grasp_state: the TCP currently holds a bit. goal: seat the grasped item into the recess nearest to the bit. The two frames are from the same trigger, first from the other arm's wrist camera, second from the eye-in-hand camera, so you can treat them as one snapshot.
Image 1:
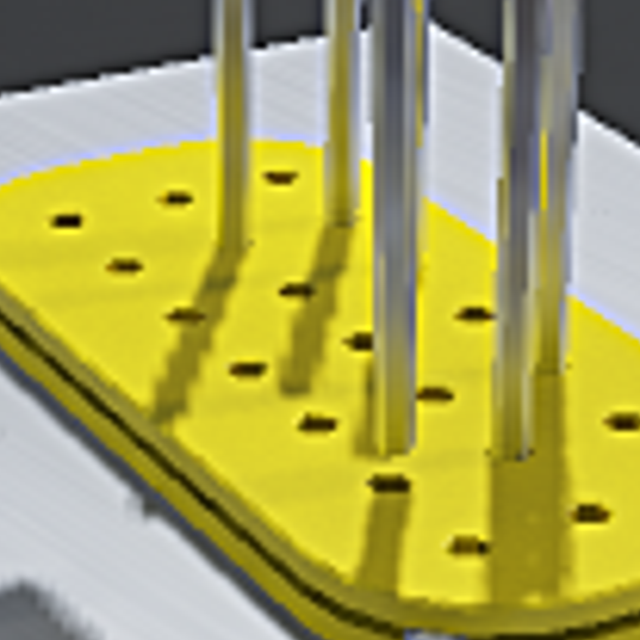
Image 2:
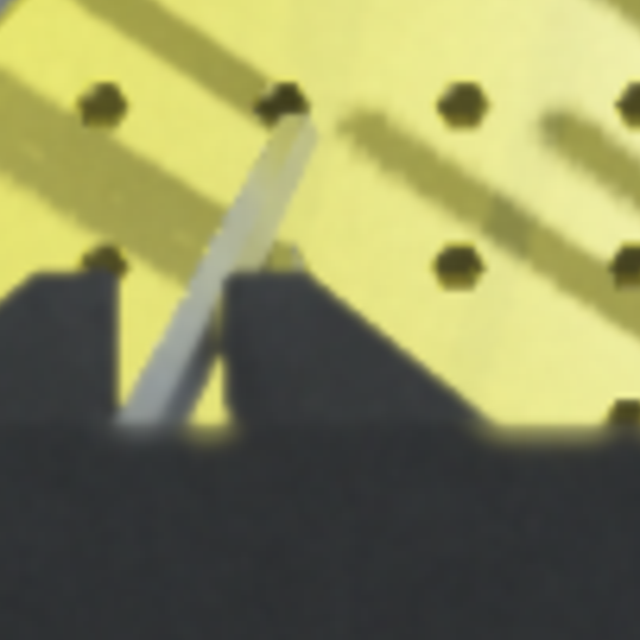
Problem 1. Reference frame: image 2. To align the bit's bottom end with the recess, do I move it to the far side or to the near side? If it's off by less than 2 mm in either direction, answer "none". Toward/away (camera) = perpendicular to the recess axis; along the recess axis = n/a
none
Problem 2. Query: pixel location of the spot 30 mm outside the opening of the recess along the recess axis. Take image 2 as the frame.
[305, 276]
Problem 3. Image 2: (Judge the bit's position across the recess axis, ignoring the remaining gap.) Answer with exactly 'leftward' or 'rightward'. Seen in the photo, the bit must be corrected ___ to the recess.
leftward
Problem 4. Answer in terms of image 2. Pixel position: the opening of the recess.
[281, 106]
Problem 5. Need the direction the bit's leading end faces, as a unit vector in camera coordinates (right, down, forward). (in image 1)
[0.00, 0.81, 0.59]
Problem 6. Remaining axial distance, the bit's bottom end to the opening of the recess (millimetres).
3 mm
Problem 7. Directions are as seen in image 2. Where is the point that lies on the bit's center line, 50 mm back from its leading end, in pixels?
[186, 354]
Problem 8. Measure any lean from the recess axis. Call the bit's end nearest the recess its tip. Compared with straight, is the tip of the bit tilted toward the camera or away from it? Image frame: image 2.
The tip is tilted 8.1° away from the camera.
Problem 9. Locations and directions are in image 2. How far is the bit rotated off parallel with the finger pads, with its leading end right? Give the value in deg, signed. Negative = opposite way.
8.6
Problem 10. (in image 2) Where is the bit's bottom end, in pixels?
[295, 134]
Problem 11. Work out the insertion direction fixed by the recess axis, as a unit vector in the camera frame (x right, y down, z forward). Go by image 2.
[0.00, -0.24, 0.97]
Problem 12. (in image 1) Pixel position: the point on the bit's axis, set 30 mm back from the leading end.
[393, 137]
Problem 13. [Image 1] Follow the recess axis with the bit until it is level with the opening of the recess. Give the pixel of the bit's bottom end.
[395, 475]
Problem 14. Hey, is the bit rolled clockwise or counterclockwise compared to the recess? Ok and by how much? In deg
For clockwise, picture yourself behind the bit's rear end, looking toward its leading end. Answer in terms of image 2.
Can't tell exactly from this view: somewhere between 7.0° clockwise and 25.0° counterclockwise. I'd look again from closer, or from another side.
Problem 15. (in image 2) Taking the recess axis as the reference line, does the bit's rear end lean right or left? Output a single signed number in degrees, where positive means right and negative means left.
-7.7
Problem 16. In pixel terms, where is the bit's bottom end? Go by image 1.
[396, 447]
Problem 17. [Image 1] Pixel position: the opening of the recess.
[389, 483]
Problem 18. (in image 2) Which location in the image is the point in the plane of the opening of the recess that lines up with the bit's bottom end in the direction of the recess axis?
[294, 121]
